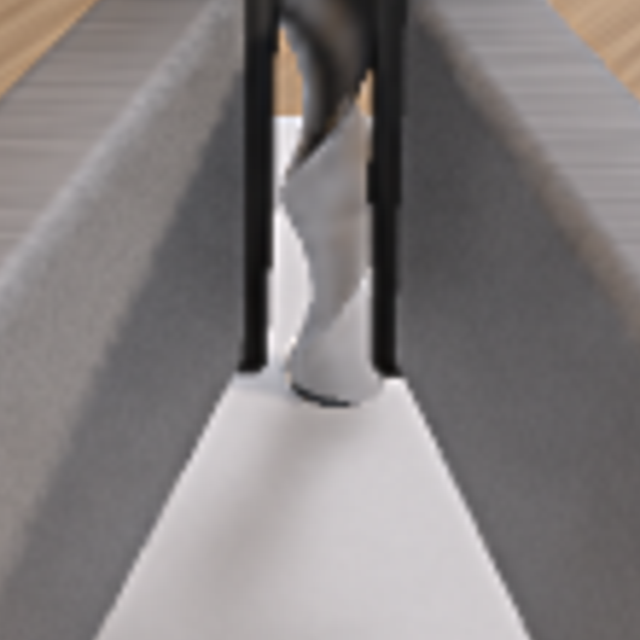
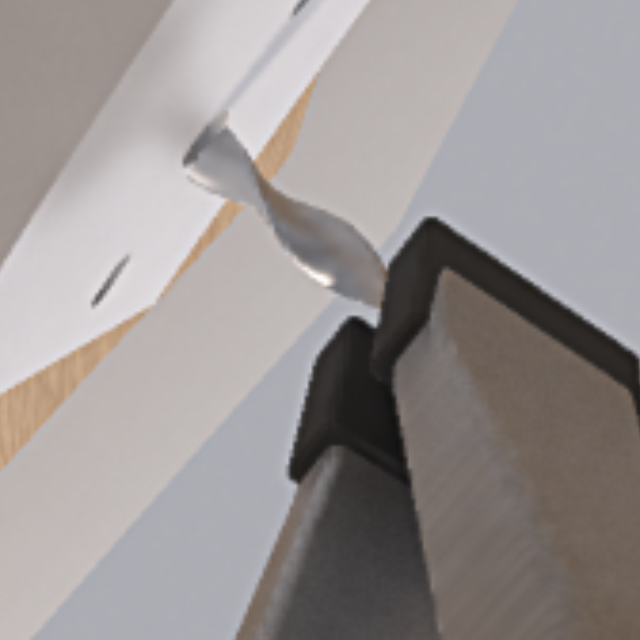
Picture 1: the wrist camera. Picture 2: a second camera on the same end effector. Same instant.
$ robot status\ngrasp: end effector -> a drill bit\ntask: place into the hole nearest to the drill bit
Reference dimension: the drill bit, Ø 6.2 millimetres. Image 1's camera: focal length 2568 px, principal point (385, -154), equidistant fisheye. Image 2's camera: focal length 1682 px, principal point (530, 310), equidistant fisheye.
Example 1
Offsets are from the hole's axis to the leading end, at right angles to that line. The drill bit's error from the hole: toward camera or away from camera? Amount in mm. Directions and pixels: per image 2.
Toward camera, 2.5 mm.
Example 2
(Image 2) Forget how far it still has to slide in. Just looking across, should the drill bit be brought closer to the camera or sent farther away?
farther away
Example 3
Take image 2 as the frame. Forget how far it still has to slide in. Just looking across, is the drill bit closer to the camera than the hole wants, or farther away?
closer
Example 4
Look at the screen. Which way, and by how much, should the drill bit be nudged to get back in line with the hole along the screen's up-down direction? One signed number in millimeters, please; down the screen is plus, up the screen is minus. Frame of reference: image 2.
-1.0 mm
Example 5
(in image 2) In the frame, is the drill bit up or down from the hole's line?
It's down from the line in the frame.
